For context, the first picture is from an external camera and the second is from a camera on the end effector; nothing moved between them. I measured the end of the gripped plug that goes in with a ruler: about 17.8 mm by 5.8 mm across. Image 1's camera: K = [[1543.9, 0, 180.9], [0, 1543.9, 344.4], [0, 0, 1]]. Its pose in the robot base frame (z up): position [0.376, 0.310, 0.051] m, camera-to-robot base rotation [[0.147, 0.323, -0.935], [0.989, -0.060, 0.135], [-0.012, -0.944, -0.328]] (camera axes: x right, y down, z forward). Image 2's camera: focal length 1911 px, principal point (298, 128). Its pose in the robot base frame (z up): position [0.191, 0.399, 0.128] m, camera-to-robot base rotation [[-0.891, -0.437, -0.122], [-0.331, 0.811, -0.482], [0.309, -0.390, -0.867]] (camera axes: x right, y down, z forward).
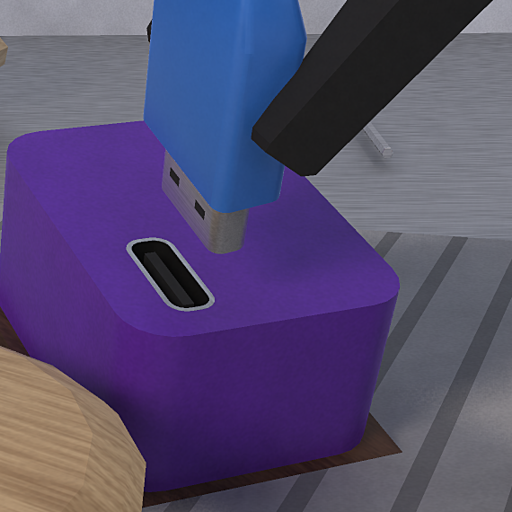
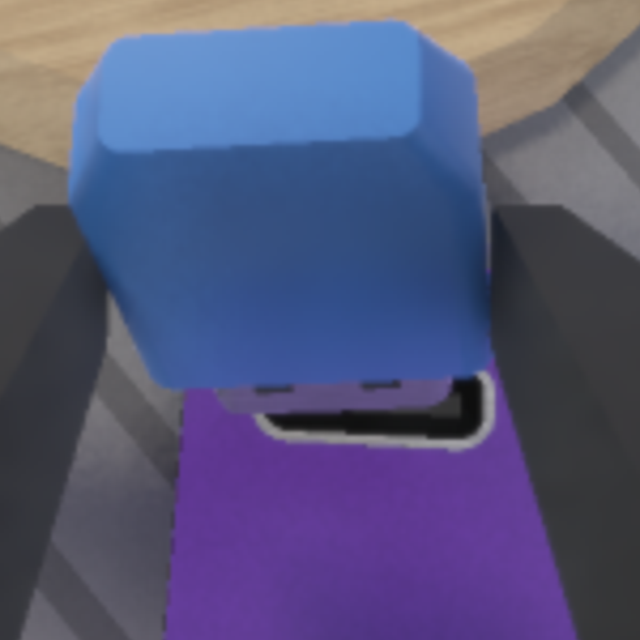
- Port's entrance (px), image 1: (169, 273)
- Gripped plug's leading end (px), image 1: (201, 215)
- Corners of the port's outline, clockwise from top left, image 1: (126, 244), (163, 239), (214, 304), (175, 310)
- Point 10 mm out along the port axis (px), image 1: (177, 215)
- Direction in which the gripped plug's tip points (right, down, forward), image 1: [-0.09, 0.72, 0.69]
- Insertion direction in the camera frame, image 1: [-0.12, 0.81, 0.58]
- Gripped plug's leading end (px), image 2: (333, 376)
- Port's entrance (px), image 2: (373, 398)
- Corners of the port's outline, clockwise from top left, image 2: (264, 356), (485, 367), (484, 441), (259, 429)
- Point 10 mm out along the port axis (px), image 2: (377, 359)
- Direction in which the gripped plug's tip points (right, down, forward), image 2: [0.12, 0.51, 0.85]
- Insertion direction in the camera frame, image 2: [0.00, 0.43, 0.90]
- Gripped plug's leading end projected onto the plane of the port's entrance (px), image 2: (331, 421)
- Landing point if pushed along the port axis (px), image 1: (191, 283)
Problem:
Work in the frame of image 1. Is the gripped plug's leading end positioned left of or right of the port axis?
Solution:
Right
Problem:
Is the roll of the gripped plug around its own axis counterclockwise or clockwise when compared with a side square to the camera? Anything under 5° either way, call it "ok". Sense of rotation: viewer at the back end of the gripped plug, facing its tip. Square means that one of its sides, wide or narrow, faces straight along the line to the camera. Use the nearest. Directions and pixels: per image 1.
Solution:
Counterclockwise
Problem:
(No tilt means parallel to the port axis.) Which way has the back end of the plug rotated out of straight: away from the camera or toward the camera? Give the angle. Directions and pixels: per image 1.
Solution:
Toward the camera, 9°
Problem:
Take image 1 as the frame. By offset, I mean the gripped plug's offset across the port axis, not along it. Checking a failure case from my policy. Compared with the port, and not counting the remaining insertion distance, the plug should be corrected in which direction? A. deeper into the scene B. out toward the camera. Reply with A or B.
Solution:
A
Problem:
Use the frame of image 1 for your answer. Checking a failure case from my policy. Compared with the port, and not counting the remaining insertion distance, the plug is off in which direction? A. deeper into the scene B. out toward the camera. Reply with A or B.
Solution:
B
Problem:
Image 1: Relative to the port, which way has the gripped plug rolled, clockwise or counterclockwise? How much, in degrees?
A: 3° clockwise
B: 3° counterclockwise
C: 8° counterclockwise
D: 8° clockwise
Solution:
B
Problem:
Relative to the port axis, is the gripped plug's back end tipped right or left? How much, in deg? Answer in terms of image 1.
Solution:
Left, 1°
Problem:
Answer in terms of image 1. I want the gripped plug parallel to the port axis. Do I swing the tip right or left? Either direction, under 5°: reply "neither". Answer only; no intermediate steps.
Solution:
neither
